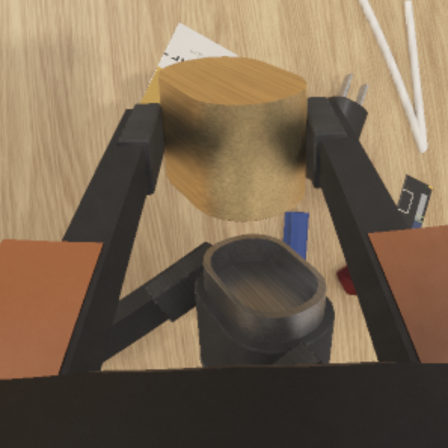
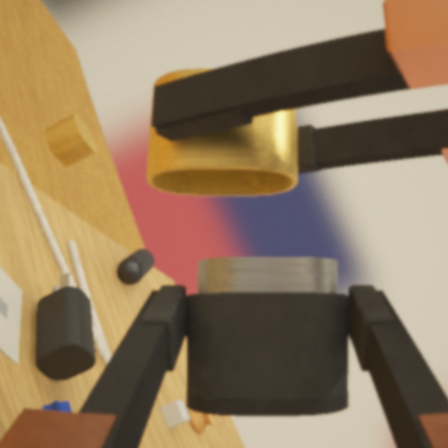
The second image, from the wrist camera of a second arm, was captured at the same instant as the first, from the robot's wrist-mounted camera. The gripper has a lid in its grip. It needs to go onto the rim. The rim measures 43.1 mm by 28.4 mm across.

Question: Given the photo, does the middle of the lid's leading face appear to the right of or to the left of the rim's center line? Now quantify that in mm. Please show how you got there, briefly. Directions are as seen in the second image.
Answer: Leading end at [221, 183], rim at [267, 262]
Gap along the axis ≈ 25.1 mm
Pushed straight on, it lands at [220, 262]
Its miss has a component of 46.8 px to the left
Scale that way ≈ 3.25 px/mm
Offset = 46.8 / 3.25 = 14.4 mm
Answer: Left, 14.4 mm
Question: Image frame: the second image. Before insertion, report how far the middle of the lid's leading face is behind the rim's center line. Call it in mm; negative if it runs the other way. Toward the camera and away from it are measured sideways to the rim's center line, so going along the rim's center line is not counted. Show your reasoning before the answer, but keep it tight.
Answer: The second image: leading end at [221, 183], rim at [267, 262]
The first image: leading end at [232, 181], rim at [262, 271]
Let g be the gap along the axis, d the offset away from the second image's camera, and s the offset to the right in the second image
s ≈ -14.4 mm
In the second image it looks 25.1 mm out along the axis: 0.99 g - 0.12 d - 0.01 s = 25.1
In the first image it looks -8.6 mm across the axis (right is positive): 0.83 d + 0.55 s = -8.6
Solving: g = 25.1 mm, d = -0.8 mm
Answer: -0.8
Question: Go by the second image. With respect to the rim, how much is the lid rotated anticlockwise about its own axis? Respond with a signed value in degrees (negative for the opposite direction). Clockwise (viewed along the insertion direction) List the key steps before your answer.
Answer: Across its leading end, its midline runs from [148, 183] to [297, 183]
Matched to the rim, that would run from [148, 184] to [297, 183]
So it's rolled about 2° anticlockwise
Answer: 2
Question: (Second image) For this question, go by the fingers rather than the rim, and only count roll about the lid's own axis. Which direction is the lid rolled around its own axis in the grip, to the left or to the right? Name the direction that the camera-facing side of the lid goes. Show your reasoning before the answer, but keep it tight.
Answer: Across its leading end, its midline runs from [148, 183] to [297, 183]
Square in the fingers, that would run from [163, 192] to [290, 173]
So it's rolled about 29° to the right
Answer: Right
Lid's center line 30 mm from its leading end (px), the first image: [229, 84]
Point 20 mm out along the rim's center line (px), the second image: [267, 199]
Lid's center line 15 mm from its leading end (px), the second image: [223, 138]
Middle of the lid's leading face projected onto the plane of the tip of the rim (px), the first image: [235, 249]
